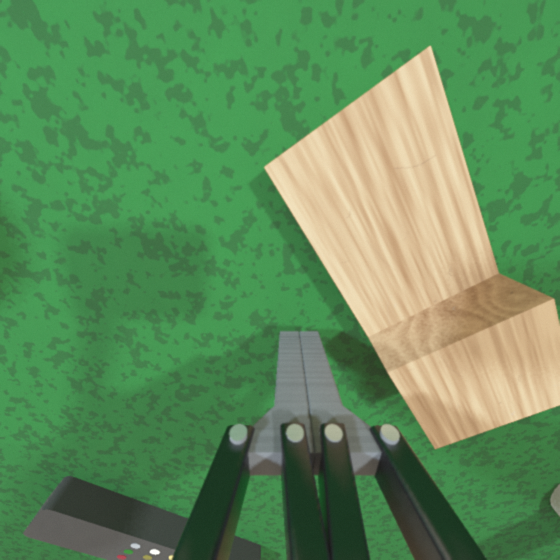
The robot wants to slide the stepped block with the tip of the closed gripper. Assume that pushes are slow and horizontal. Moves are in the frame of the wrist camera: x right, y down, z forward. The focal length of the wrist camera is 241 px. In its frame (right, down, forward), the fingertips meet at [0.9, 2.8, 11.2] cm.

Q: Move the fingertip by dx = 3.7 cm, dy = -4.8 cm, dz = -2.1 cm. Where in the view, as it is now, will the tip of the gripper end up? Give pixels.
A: [401, 228]

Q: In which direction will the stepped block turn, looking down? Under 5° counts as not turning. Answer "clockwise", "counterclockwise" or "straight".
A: clockwise

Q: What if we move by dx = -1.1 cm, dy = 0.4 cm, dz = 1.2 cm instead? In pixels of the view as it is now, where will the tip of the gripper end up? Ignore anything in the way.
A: [274, 342]

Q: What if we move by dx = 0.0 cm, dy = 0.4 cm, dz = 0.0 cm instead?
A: [298, 348]

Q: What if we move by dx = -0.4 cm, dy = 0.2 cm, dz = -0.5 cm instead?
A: [291, 346]

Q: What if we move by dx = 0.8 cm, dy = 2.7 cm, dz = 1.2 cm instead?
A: [313, 387]
